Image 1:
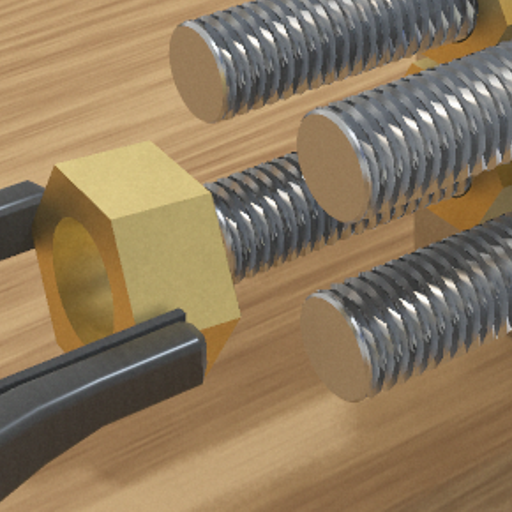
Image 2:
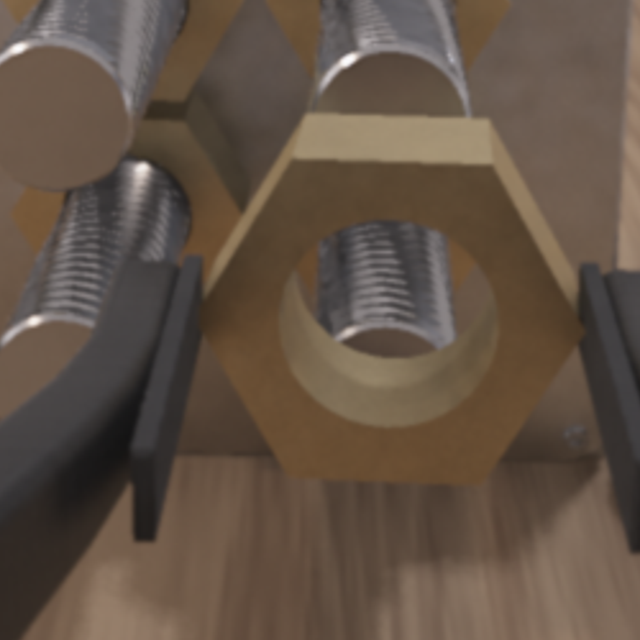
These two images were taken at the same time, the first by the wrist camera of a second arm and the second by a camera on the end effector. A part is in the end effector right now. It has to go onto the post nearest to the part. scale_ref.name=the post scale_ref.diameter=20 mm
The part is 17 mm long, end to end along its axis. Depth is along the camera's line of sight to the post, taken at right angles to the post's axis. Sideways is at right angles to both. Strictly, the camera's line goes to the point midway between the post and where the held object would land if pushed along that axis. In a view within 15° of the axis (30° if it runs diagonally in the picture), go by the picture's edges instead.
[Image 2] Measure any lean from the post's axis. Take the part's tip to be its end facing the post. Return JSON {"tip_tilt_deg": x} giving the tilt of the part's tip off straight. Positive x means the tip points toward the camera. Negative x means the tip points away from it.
{"tip_tilt_deg": -3.8}
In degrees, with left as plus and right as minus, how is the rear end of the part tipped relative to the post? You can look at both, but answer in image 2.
+2.1°
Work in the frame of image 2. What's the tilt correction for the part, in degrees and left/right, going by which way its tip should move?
2.1° left
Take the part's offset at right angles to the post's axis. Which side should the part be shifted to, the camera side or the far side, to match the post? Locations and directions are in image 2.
The camera side, 6 mm.
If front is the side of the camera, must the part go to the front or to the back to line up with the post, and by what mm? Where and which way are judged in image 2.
To the front, 6 mm.
